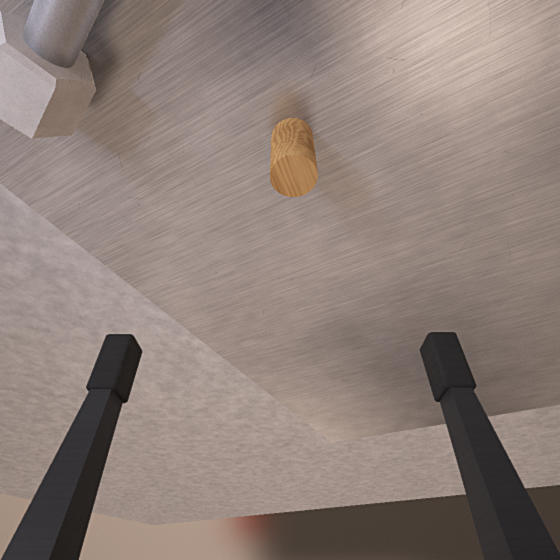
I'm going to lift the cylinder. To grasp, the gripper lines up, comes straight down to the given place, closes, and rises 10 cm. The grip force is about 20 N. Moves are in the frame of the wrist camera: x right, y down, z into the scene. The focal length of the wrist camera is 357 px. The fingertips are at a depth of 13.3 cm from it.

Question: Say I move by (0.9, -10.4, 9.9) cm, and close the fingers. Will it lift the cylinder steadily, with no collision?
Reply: Yes

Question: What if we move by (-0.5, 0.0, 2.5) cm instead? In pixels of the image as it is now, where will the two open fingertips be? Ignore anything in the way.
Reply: (149, 333) and (389, 331)

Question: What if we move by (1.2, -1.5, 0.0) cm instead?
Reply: (171, 302) and (455, 300)

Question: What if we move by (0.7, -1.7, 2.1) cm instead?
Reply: (173, 296) and (418, 294)

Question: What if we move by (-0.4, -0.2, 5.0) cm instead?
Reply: (170, 322) and (376, 320)

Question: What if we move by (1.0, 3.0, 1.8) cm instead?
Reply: (178, 406) and (429, 405)

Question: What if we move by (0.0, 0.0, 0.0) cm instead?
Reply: (139, 342) and (423, 341)

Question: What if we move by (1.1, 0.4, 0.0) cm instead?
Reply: (167, 352) and (451, 350)
